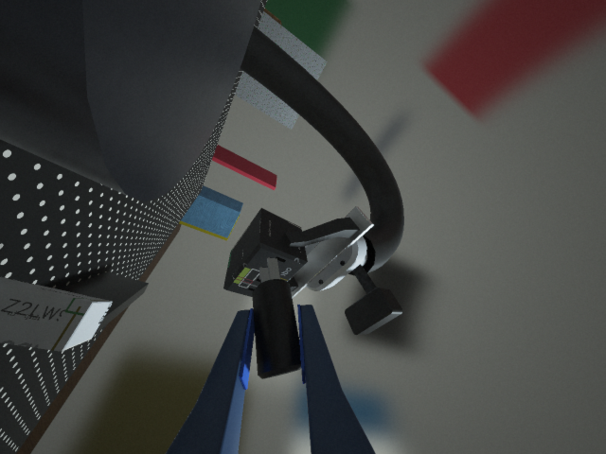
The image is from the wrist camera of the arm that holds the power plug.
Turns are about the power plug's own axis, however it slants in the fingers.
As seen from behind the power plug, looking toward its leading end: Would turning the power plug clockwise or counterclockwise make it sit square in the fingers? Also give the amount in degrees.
31.7° counterclockwise
